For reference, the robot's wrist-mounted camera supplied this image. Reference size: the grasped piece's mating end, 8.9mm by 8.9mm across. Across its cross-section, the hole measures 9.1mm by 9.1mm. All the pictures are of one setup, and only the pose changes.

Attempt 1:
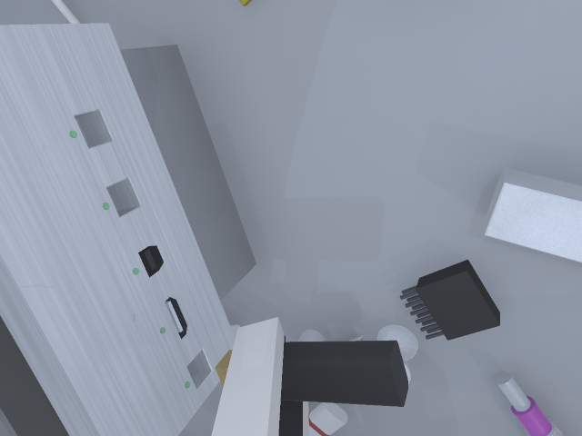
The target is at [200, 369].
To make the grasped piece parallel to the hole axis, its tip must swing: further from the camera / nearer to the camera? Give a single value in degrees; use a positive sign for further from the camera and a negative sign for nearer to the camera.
0
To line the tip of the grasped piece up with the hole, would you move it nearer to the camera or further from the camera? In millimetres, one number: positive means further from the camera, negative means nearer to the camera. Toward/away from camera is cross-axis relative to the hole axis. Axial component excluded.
0.0
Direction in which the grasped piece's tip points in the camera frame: [-0.88, 0.13, 0.46]

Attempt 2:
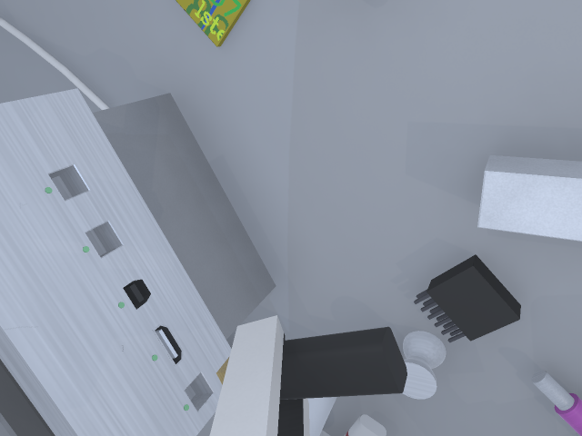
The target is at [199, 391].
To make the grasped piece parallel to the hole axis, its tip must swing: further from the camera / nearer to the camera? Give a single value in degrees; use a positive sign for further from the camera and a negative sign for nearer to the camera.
7
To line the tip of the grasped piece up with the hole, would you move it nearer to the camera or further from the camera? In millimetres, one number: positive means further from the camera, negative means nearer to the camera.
3.3
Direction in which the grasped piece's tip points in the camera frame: [-0.84, 0.24, 0.49]

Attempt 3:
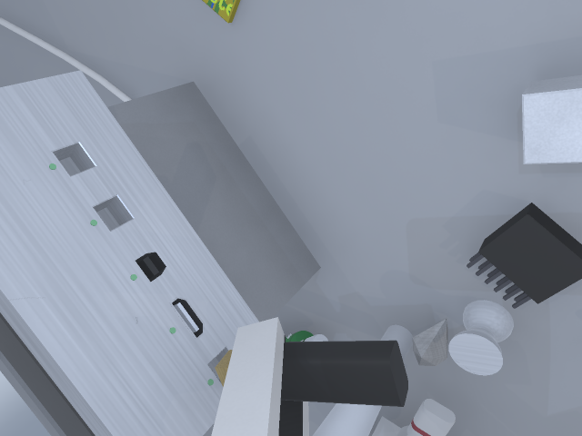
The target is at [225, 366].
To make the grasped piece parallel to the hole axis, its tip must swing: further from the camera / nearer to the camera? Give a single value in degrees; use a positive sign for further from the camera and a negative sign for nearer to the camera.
20
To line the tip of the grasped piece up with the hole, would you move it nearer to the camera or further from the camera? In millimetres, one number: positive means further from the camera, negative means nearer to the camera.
2.3
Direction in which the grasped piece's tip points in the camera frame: [-0.88, 0.13, 0.46]

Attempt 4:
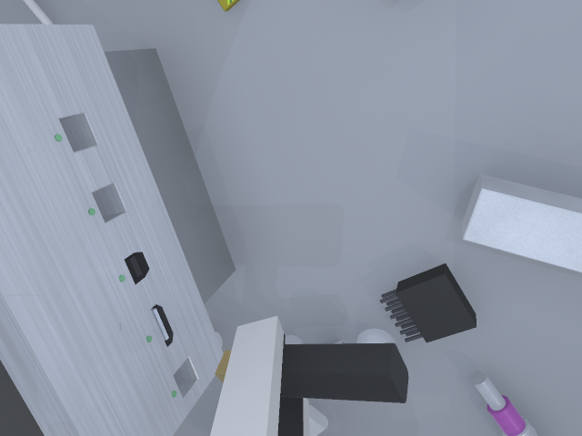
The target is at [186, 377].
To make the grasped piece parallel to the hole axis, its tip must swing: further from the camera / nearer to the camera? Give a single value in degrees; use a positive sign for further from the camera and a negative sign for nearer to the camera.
-4
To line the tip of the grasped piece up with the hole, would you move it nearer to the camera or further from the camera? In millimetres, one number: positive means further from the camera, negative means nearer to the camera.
-2.7
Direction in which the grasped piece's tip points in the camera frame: [-0.88, 0.13, 0.46]

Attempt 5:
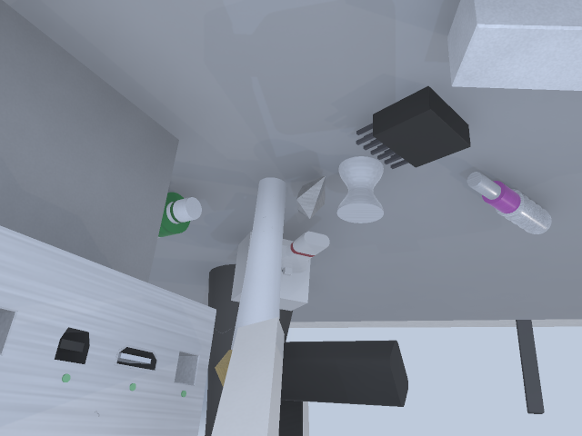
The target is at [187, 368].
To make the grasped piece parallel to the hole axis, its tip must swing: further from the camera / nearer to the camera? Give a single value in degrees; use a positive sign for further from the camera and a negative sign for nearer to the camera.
0
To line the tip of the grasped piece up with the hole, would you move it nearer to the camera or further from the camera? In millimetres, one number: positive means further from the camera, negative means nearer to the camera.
-8.1
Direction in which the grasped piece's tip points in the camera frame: [-0.88, 0.13, 0.46]

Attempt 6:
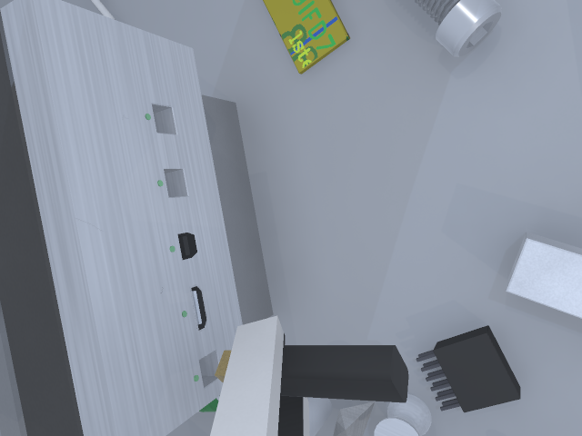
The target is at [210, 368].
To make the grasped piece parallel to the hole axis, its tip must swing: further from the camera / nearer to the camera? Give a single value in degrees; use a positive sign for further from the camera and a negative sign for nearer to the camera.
0
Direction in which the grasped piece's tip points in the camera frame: [-0.88, 0.13, 0.46]

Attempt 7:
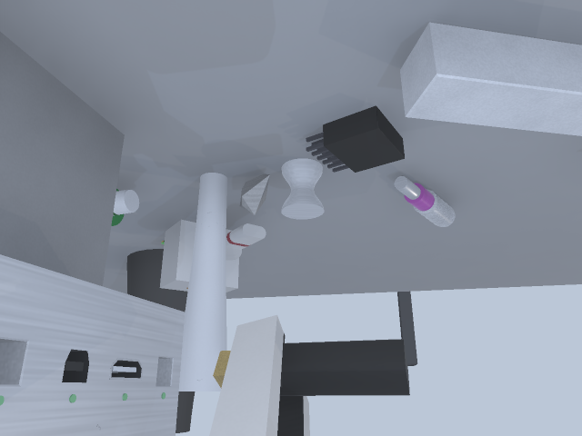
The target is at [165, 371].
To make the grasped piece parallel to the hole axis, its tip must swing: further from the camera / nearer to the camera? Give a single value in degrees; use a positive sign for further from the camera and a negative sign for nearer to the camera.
0
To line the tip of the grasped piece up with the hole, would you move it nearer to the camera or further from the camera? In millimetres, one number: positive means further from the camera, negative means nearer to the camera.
4.0
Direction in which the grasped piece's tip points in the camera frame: [-0.96, 0.10, 0.25]

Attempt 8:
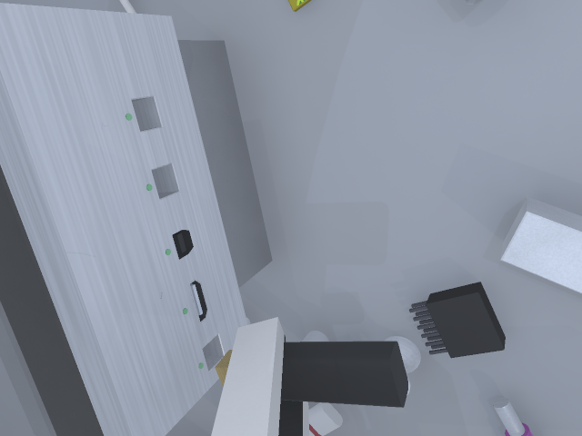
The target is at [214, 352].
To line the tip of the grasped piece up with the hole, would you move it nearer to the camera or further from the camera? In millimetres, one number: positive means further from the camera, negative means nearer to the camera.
6.3
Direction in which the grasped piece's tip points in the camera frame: [-0.88, 0.13, 0.46]
